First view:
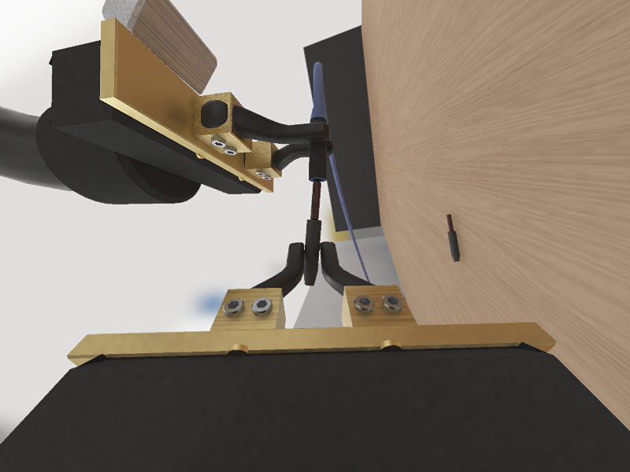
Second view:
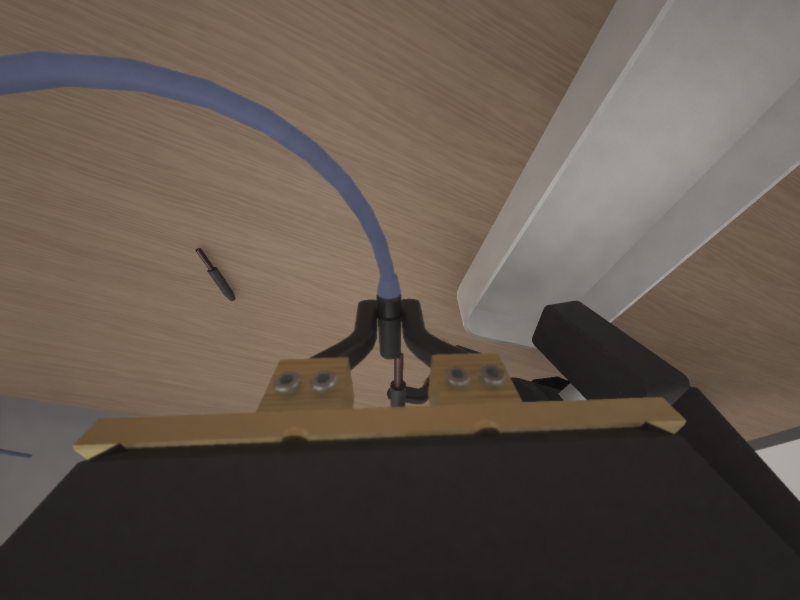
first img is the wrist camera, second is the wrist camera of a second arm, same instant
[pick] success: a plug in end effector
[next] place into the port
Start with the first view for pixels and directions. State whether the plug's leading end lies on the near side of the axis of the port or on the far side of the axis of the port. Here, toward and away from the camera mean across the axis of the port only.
near side

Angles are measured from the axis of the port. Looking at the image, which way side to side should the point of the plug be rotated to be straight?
Left

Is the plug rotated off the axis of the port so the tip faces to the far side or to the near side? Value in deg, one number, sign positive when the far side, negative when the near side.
-2

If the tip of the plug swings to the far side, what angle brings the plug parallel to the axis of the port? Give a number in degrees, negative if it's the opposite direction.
+2
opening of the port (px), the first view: (317, 179)
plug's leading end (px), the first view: (317, 181)
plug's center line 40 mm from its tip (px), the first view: (310, 266)
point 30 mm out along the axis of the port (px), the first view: (316, 241)
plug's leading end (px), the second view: (398, 353)
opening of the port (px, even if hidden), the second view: (390, 351)
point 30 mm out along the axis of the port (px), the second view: (391, 397)
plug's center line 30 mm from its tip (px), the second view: (397, 402)
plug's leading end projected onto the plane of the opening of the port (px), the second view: (398, 350)
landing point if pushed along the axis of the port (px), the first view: (317, 177)
